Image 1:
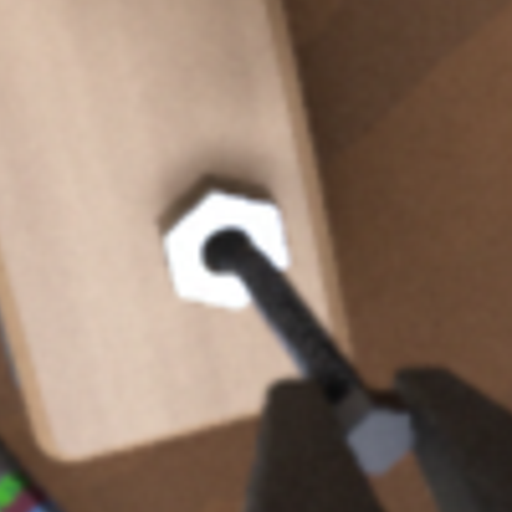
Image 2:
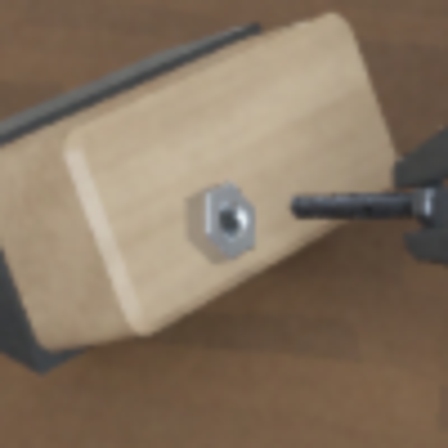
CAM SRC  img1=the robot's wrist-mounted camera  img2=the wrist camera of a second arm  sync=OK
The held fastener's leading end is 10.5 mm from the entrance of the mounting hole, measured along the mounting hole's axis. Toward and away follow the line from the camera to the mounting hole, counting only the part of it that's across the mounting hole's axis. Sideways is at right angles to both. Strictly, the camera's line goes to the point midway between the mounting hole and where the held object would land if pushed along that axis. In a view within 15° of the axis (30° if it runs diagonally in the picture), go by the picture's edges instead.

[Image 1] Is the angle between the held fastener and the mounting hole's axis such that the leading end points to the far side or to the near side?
Near side
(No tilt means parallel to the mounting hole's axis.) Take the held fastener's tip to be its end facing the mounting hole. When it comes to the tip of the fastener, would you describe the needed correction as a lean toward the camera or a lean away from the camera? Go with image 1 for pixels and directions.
Away
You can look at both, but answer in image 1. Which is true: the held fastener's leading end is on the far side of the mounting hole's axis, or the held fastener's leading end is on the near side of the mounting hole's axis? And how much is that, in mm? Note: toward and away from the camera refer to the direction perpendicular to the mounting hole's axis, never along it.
Near side, 4 mm
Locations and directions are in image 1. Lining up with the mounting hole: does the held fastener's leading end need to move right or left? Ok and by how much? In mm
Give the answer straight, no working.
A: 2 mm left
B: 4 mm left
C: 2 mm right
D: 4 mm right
A
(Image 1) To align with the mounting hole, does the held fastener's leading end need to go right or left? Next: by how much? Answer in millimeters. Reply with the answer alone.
Left, 2 mm
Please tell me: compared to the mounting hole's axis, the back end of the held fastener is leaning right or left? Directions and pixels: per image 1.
Right
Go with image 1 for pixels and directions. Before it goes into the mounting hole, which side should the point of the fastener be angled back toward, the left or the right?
It should be angled back toward the right.
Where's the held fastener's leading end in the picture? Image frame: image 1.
(250, 263)
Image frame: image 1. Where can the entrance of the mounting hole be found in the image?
(227, 251)
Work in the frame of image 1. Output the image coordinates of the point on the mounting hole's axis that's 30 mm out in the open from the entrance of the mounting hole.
(293, 414)
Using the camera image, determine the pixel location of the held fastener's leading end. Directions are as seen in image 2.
(297, 206)
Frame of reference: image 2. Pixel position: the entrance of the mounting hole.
(232, 220)
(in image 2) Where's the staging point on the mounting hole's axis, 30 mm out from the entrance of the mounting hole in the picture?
(375, 187)
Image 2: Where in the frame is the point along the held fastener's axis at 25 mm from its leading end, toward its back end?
(419, 205)
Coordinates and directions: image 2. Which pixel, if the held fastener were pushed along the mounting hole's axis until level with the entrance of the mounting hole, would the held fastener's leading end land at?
(249, 218)
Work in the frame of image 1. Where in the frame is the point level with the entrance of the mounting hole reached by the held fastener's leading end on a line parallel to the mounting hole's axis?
(229, 214)
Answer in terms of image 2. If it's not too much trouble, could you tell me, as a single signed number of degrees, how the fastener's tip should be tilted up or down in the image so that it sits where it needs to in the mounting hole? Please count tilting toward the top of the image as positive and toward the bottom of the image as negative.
-9°
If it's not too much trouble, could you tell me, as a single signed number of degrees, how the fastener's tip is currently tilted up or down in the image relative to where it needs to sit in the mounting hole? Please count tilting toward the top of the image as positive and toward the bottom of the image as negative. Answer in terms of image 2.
+9°
